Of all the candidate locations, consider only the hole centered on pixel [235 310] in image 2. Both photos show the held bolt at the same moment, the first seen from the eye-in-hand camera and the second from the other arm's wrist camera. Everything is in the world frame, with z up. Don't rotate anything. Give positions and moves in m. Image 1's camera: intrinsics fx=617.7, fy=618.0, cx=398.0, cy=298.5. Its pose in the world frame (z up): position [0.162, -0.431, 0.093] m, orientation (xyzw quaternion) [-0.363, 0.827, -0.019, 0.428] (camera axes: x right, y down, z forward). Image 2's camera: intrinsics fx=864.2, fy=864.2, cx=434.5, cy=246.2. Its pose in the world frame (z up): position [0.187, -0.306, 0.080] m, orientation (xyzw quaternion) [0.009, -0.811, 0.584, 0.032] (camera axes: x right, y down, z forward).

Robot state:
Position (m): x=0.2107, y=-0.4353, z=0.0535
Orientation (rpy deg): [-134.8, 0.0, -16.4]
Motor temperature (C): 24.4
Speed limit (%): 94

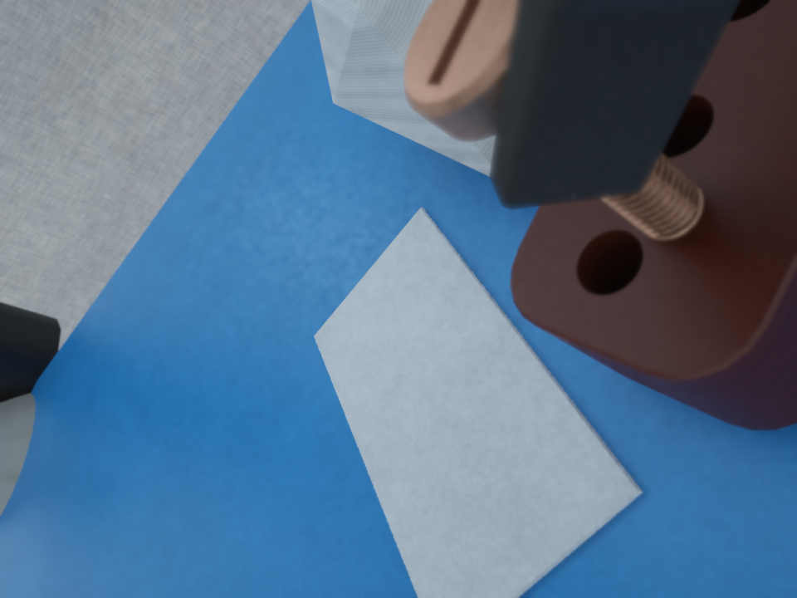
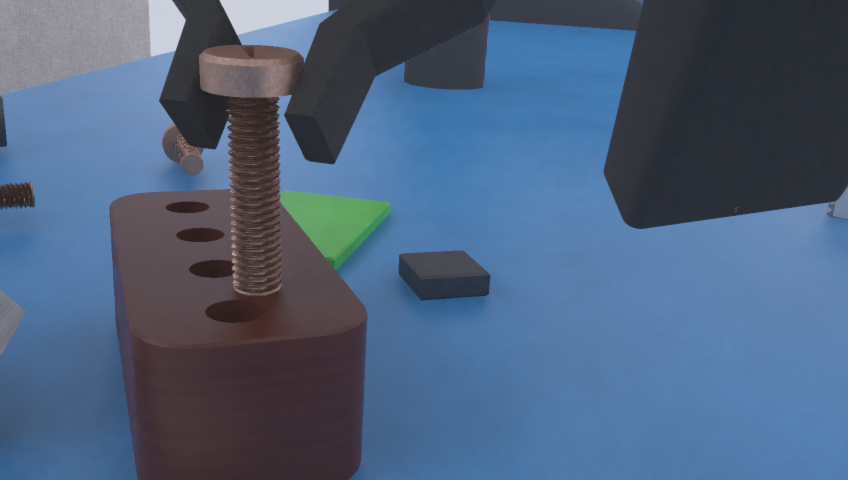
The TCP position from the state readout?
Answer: x=0.2107, y=-0.4353, z=0.0535
